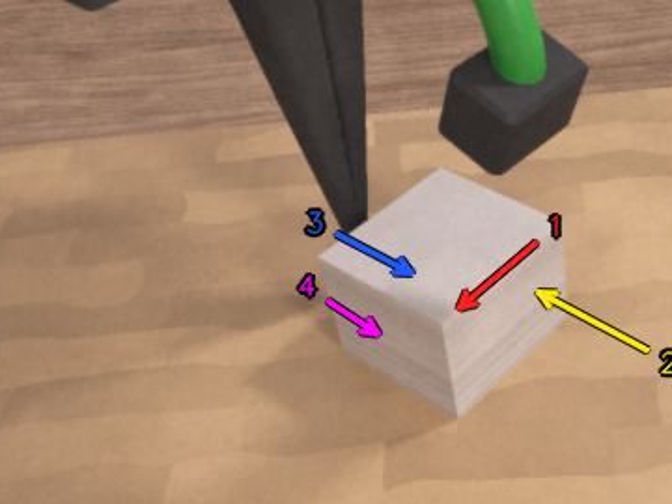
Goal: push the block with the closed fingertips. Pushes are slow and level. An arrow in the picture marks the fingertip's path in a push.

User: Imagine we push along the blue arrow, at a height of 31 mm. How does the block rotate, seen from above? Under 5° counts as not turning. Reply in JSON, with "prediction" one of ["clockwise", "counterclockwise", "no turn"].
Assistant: {"prediction": "counterclockwise"}
